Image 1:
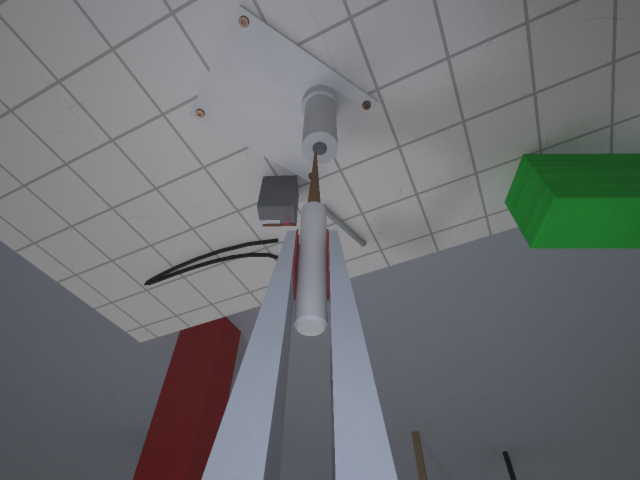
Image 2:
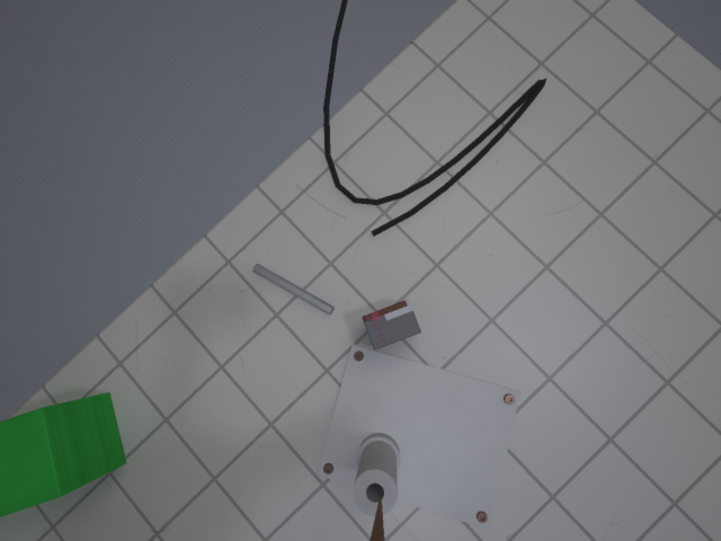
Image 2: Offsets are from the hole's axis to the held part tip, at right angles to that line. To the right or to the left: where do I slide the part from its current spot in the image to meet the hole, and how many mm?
To the left, 2.4 mm
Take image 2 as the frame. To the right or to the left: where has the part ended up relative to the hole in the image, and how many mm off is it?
To the right, 2.4 mm
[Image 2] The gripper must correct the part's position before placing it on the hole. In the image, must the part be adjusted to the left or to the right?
To the left
